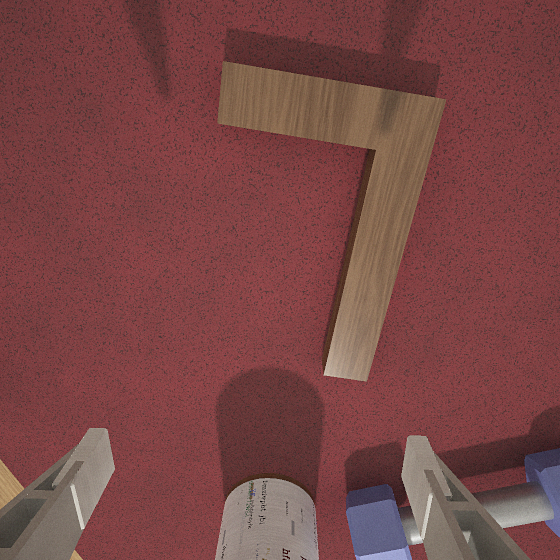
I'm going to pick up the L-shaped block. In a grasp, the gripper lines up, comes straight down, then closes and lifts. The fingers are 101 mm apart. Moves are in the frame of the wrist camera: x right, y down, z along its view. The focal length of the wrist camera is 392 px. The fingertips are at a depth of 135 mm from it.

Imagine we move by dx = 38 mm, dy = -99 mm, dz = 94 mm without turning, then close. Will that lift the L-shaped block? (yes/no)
yes

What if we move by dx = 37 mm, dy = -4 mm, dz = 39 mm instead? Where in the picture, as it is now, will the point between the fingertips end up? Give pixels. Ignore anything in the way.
(346, 405)

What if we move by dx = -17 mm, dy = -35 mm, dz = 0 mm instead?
(207, 350)

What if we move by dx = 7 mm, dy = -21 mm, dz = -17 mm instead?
(278, 407)

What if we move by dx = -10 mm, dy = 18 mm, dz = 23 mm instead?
(235, 472)

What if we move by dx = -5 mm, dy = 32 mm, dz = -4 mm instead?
(241, 553)

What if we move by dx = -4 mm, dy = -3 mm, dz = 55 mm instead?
(254, 396)

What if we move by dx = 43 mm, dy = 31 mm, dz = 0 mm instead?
(382, 541)

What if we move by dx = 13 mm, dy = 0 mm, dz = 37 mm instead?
(291, 415)
